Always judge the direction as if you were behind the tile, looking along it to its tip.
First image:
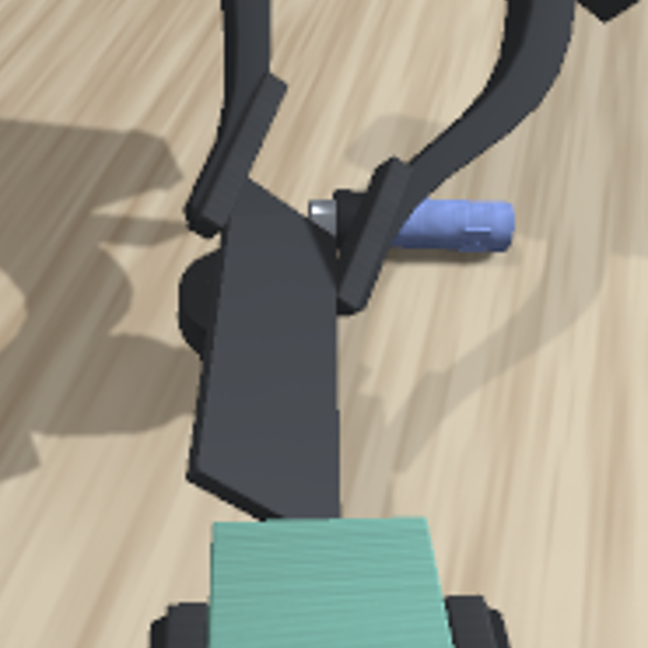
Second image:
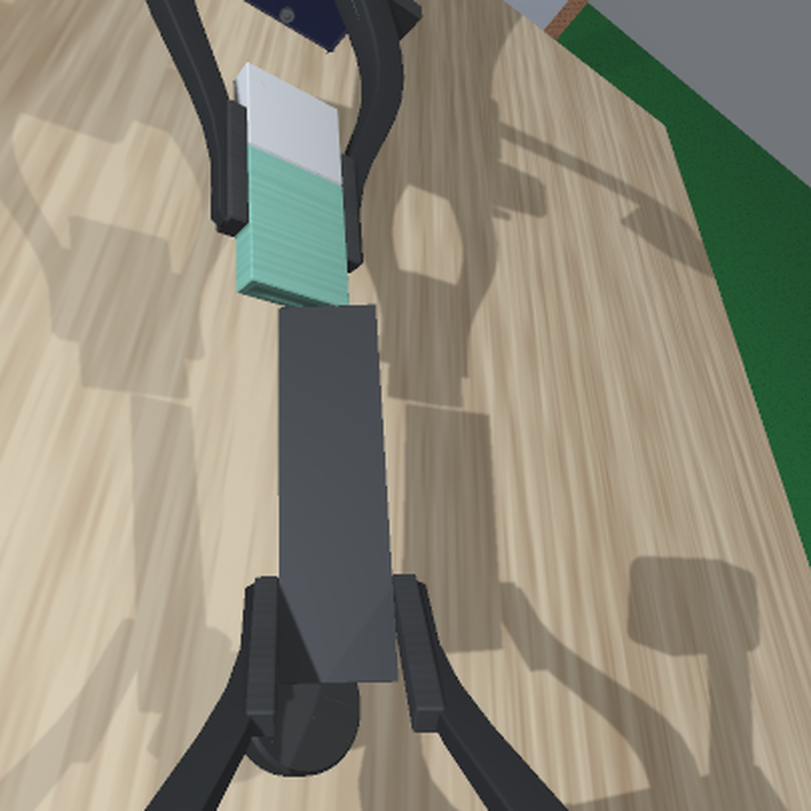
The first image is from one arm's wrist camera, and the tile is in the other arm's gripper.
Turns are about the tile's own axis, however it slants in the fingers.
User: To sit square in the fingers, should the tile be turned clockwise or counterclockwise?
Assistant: Clockwise
